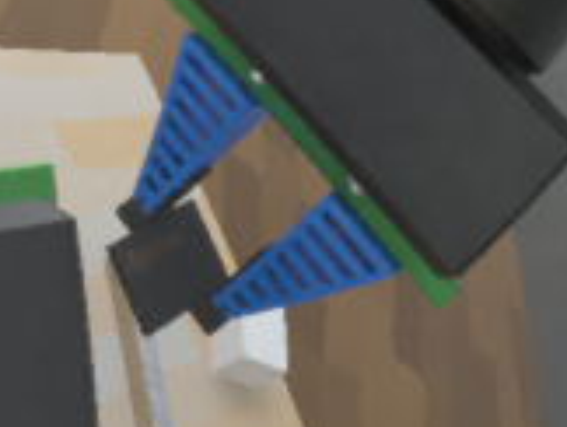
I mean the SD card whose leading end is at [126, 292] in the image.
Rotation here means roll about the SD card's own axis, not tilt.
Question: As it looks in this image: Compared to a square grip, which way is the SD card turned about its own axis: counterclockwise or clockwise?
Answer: Clockwise

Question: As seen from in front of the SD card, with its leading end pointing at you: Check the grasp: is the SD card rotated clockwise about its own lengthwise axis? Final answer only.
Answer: Yes
